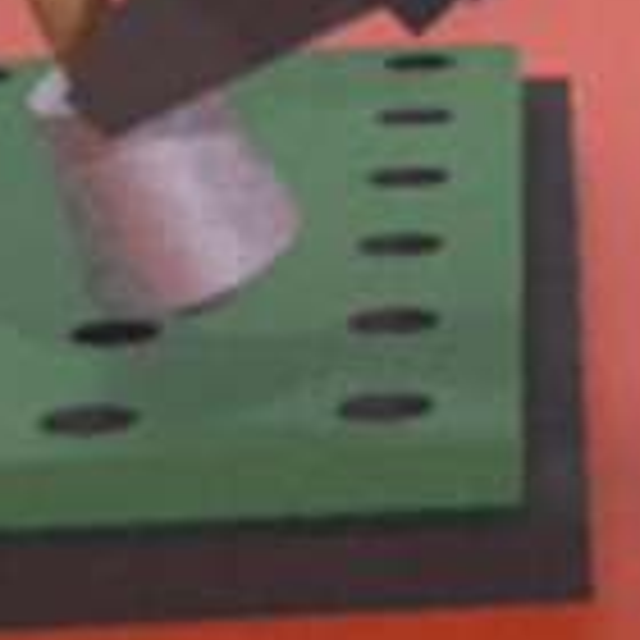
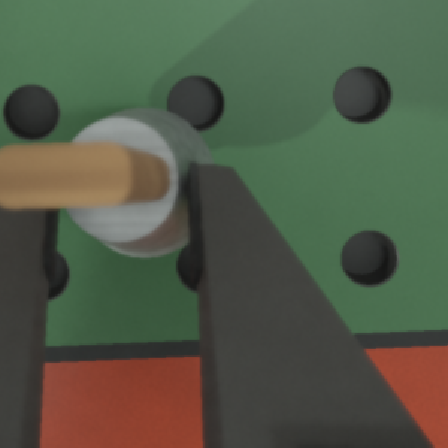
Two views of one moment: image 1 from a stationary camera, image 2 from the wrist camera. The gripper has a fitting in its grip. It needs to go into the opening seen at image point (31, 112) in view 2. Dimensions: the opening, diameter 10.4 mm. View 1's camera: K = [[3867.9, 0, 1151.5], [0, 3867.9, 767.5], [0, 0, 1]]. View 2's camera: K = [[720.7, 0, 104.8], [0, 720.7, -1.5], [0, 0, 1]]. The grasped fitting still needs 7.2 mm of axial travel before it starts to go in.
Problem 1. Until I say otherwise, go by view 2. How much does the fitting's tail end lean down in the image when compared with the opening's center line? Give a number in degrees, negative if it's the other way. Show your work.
Tip at [147, 180]
50 mm back along its center line: [81, 176]
If it were straight, that would be at [161, 309]
The difference has a component of 122.3 px up in the image
At about 8.62 px/mm, that's 122.3 / 8.62 = 14.2 mm
Its tail end leans asin(14.2 / 50) = 16° that way, so its tip points down in the image
=> -16
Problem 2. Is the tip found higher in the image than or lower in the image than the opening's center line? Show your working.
Tip at [147, 180], opening at [31, 112]
Gap along the axis ≈ 7.2 mm
Pushed straight in, it lands at [146, 169]
Its miss has a component of 56.2 px down in the image
Scale that way ≈ 5.16 px/mm
Offset = 56.2 / 5.16 = 10.9 mm
=> Lower
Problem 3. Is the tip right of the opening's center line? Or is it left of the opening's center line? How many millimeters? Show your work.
Tip at [147, 180], opening at [31, 112]
Gap along the axis ≈ 7.2 mm
Pushed straight in, it lands at [146, 169]
Its miss has a component of 114.7 px right
Scale that way ≈ 5.2 px/mm
Offset = 114.7 / 5.2 = 22.1 mm
=> Right, 22.1 mm
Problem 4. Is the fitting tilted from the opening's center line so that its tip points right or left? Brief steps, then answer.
Tip at [147, 180]
50 mm back along its center line: [81, 176]
If it were straight, that would be at [161, 309]
The difference has a component of 80.0 px left
At about 8.74 px/mm, that's 80.0 / 8.74 = 9.2 mm
Its tail end leans asin(9.2 / 50) = 11° that way, so its tip points right
=> Right
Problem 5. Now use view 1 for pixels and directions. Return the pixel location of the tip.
[211, 292]
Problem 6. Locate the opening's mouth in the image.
[88, 419]
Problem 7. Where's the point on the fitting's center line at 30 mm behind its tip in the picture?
[99, 58]
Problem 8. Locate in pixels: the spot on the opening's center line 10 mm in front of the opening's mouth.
[78, 331]
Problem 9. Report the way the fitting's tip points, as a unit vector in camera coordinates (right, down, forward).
[0.26, 0.78, 0.57]
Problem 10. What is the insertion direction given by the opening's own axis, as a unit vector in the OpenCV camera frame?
[0.00, 0.91, 0.41]
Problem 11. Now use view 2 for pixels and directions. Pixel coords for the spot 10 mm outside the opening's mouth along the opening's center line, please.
[24, 123]
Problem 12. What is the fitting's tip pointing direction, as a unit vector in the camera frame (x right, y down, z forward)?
[0.21, 0.25, 0.95]
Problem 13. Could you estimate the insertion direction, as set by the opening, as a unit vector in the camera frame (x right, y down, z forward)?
[0.03, -0.04, 1.00]
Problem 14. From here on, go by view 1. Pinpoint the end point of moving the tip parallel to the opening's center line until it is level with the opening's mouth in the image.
[217, 354]
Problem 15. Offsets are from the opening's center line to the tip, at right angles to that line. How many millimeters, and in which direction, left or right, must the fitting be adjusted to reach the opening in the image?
14.6 mm, left
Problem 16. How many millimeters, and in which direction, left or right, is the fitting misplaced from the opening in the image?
14.6 mm, right
